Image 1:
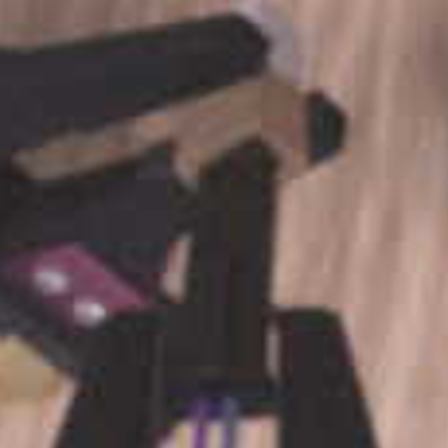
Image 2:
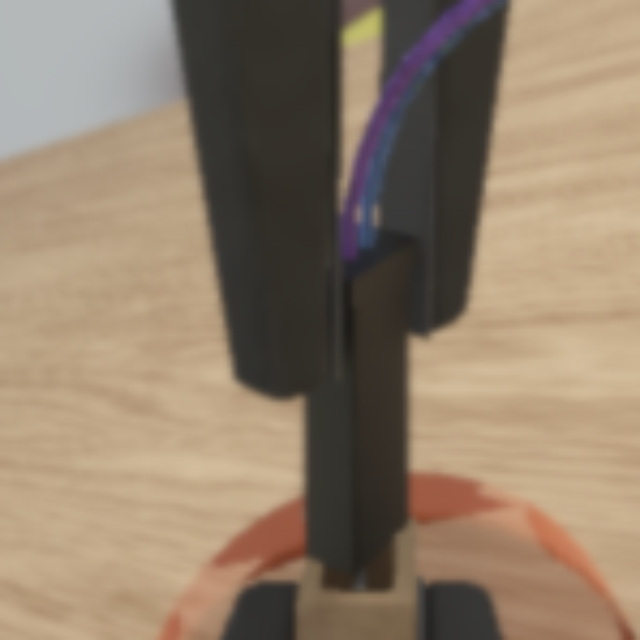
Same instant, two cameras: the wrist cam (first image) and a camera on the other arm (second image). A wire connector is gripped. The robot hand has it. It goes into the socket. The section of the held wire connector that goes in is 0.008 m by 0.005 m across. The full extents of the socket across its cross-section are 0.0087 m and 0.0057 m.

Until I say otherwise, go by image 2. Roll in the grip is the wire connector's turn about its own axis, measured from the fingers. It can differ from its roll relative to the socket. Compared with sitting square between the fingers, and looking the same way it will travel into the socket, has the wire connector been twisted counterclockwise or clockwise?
counterclockwise
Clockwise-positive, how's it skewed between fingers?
-9°
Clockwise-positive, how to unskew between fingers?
+9°
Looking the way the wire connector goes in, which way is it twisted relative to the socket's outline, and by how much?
Clockwise, 29°
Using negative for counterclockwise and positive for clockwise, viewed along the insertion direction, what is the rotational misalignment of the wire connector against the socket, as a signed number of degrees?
+29°
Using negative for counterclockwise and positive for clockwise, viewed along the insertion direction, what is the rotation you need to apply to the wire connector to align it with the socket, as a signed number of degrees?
-29°
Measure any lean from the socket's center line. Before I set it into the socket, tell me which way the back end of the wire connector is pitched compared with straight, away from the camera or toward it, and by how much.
Toward the camera by 4°
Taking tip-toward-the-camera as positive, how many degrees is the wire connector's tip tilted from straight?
-4 degrees
